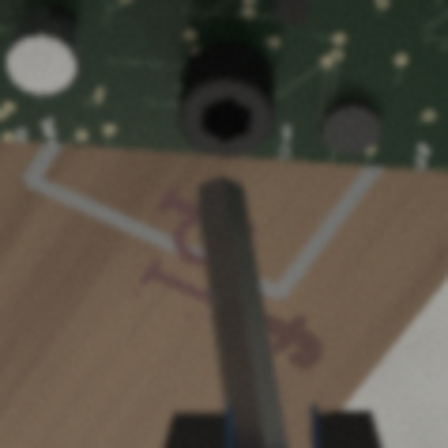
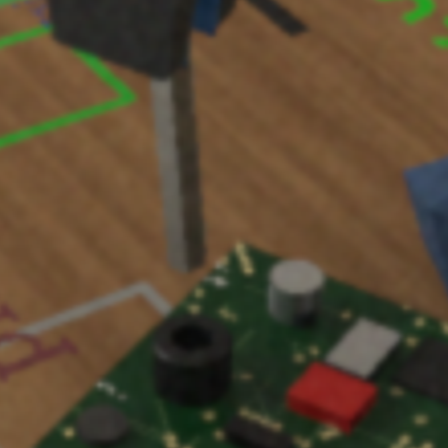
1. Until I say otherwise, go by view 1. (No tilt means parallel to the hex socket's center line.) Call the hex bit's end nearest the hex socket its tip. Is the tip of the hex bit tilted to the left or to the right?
The tip is tilted to the left.

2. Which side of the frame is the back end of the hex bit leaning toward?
Right

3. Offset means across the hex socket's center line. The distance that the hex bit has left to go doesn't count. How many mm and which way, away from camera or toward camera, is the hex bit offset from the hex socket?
1.1 mm away from the camera.

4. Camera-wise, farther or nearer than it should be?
Farther

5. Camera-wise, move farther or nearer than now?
Nearer
